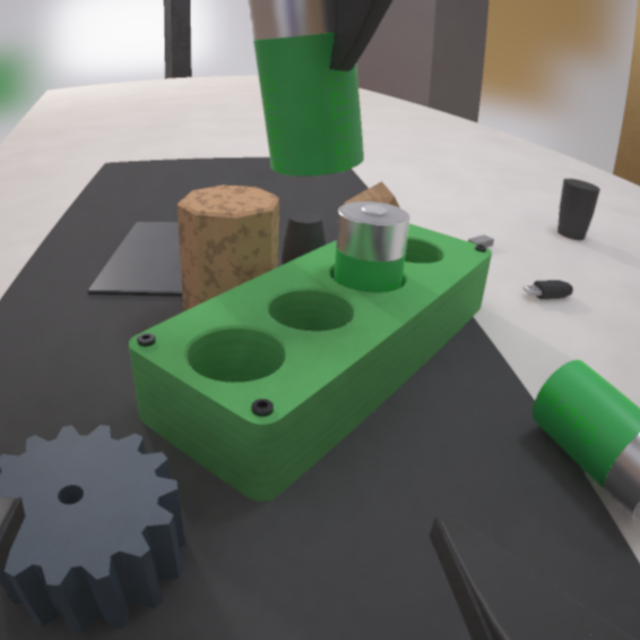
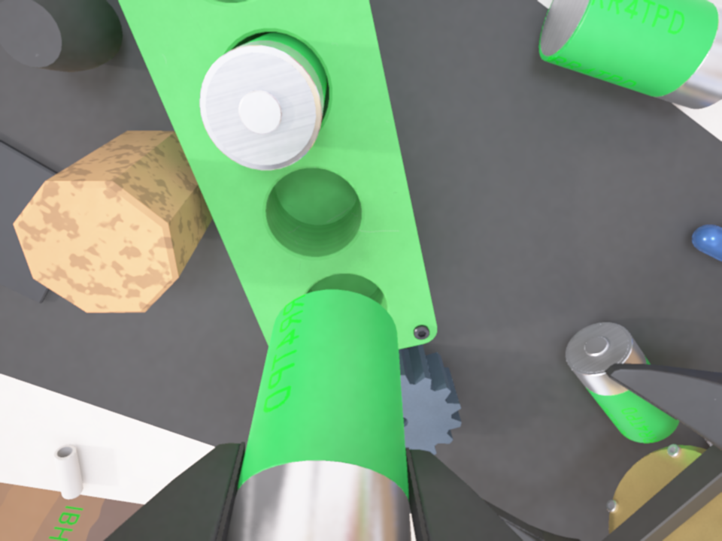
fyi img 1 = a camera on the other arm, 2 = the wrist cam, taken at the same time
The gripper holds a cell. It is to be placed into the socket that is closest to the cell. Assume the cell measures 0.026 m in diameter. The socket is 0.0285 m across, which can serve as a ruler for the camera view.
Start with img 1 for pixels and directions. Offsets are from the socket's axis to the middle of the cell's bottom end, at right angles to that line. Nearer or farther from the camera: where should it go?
farther
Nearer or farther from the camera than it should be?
nearer
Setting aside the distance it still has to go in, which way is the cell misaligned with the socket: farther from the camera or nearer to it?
Nearer
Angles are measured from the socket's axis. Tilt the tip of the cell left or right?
Left
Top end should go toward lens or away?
away
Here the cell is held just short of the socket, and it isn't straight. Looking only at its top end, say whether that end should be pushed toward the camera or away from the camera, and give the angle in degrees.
Away from the camera, 3.1°
